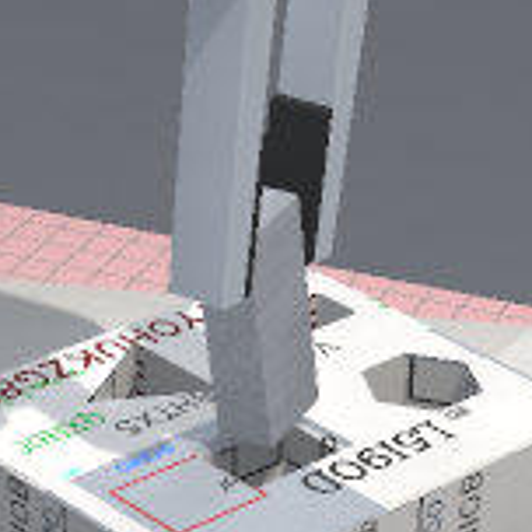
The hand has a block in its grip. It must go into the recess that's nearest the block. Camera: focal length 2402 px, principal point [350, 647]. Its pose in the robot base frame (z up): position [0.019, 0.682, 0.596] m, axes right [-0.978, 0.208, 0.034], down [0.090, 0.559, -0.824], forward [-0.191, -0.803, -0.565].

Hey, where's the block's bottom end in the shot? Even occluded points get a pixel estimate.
[270, 421]
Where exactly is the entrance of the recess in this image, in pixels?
[271, 447]
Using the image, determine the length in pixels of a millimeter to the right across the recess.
6.5
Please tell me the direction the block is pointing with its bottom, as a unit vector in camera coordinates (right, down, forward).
[0.08, 0.77, 0.64]
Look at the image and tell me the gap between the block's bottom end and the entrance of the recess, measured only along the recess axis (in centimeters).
0.23 cm
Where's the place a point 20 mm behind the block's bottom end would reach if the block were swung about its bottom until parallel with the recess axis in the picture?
[272, 304]
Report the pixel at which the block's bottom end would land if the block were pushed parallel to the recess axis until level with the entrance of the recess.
[269, 434]
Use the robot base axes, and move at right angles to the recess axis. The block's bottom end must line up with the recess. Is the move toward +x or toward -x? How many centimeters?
+x, 0.05 cm
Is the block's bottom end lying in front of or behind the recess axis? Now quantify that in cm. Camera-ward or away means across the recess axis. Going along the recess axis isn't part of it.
behind, 0.38 cm
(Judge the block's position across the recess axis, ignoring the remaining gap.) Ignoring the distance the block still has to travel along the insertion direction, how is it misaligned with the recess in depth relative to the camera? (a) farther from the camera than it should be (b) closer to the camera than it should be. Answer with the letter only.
a
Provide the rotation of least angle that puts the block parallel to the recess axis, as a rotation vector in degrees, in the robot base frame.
[4, -7, 0]
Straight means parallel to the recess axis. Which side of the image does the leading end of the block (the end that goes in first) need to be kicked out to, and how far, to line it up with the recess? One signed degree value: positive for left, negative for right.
6.5°
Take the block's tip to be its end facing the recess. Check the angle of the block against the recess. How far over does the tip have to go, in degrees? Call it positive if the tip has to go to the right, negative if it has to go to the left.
-6.5°
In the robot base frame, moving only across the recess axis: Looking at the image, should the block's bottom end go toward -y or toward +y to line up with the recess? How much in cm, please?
+y, 0.38 cm
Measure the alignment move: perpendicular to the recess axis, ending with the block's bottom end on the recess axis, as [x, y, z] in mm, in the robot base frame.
[0.5, 3.8, 0.0]
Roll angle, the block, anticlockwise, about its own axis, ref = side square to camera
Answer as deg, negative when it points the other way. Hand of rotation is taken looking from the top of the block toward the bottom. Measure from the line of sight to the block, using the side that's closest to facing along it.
-33.7
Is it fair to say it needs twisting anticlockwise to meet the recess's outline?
No
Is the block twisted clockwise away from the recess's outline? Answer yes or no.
No
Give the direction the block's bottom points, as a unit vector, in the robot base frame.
[-0.13, -0.06, -0.99]
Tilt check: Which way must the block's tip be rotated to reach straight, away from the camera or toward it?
The tip must be rotated 5.0° toward the camera.
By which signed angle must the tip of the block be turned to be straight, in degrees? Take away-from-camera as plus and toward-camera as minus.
-5.0°
